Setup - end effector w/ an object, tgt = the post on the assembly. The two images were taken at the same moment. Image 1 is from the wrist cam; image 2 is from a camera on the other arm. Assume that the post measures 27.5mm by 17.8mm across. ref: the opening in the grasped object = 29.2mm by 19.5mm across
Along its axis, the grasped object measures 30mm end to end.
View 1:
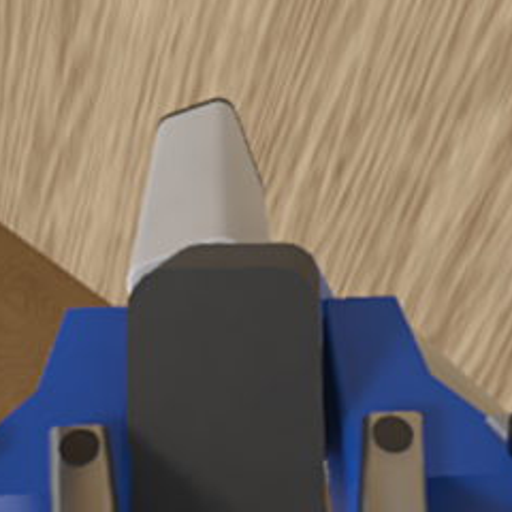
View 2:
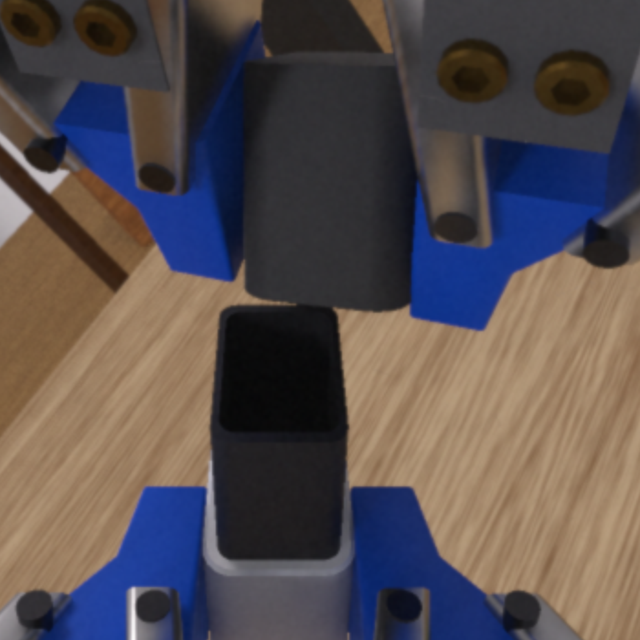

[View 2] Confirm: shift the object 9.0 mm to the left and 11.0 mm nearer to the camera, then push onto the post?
No. Tilt the object's tail end 19° nearer to the camera, pivoting on its leading end. Turn it 18° anticlockwise, as seen from its tail end. Then make that move, and slide it straight on.
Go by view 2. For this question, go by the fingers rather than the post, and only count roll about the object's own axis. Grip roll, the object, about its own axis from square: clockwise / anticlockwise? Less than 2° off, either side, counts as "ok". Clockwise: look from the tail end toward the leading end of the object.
ok
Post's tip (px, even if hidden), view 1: (206, 406)
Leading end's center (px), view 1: (243, 357)
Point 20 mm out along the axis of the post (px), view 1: (204, 491)
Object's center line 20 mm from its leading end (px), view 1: (231, 391)
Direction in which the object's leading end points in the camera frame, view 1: [0.08, 0.15, 0.99]
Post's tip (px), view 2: (278, 366)
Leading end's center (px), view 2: (345, 270)
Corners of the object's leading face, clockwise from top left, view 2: (233, 297), (301, 236), (437, 248), (405, 316)
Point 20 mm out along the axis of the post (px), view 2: (279, 248)
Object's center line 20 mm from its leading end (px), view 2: (349, 132)
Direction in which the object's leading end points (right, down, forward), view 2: [-0.01, 0.97, 0.25]
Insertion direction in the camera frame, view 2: [0.00, 0.84, 0.55]
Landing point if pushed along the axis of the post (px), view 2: (342, 318)
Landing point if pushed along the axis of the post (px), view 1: (242, 327)
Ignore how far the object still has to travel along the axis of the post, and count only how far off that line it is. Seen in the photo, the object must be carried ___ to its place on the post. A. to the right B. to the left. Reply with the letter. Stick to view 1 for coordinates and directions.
B
